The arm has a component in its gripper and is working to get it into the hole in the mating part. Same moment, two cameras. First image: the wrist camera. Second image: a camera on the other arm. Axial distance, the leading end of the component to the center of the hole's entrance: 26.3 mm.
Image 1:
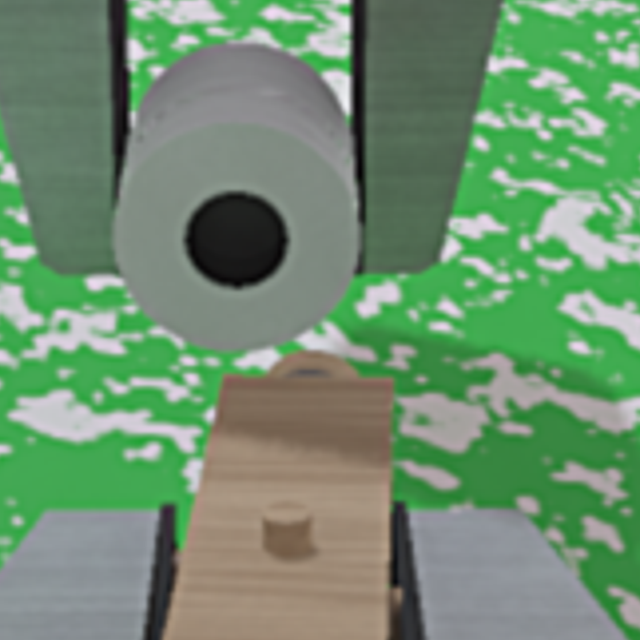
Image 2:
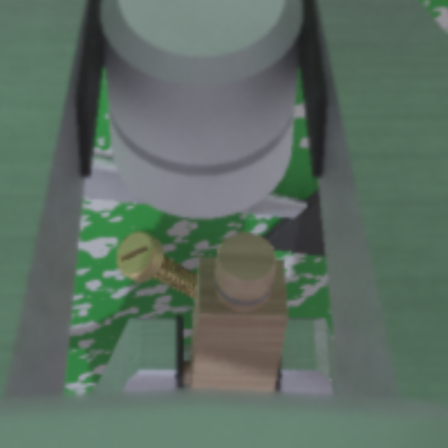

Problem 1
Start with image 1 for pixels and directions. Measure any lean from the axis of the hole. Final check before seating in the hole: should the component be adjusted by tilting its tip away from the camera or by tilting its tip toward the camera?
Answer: It should be adjusted by tilting its tip 4° toward the camera.

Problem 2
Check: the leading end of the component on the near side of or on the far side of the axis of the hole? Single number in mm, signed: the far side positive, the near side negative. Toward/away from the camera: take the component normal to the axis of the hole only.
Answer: 1.3

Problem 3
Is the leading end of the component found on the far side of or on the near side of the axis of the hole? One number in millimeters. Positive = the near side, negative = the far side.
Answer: -1.3

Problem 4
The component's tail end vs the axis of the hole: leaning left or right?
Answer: left

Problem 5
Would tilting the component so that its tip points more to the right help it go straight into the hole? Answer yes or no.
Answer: no
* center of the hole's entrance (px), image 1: (236, 240)
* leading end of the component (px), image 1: (312, 397)
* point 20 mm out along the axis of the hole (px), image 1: (231, 343)
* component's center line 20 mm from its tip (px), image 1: (297, 519)
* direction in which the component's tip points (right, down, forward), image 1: [0.06, -0.40, 0.91]
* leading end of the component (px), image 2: (246, 255)
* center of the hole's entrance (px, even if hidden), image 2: (201, 140)
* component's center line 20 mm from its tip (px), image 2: (234, 342)
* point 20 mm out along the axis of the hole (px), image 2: (201, 238)
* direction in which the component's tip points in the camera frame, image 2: [0.06, -0.78, -0.63]
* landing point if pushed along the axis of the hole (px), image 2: (252, 130)
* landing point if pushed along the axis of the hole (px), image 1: (307, 256)

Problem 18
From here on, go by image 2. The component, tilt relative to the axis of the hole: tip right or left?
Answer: right

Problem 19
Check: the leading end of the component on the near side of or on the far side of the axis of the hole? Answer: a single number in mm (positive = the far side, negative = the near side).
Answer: 1.6

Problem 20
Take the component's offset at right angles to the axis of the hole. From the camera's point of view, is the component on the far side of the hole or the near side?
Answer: The far side
